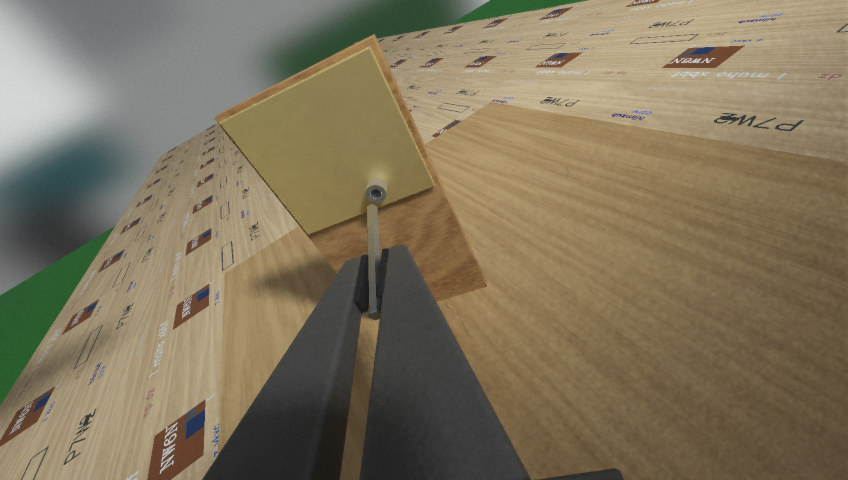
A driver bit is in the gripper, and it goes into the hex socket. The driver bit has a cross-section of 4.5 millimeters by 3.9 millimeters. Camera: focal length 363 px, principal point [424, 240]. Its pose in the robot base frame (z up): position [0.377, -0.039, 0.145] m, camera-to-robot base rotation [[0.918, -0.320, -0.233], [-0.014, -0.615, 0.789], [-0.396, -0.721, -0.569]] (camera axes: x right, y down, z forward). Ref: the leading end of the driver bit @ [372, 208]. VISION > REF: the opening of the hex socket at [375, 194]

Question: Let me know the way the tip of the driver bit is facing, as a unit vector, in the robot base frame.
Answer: [-0.10, 0.99, 0.07]
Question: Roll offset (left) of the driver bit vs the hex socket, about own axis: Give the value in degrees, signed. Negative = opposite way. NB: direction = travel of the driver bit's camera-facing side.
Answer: -3
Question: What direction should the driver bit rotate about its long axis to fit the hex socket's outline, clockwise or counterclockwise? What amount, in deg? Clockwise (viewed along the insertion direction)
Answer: Counterclockwise, 3°
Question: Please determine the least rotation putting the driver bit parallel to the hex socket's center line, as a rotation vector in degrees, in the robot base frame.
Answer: [-4, 0, -6]
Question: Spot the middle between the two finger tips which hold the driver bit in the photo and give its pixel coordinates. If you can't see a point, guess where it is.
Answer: [378, 257]
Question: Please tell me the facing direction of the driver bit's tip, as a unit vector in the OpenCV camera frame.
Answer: [-0.13, -0.63, 0.77]
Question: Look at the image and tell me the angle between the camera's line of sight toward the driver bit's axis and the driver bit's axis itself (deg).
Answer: 34°
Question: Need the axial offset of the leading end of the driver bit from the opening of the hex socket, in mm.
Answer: 10 mm
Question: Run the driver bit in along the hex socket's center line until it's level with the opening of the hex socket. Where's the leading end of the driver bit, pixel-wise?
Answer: [374, 194]
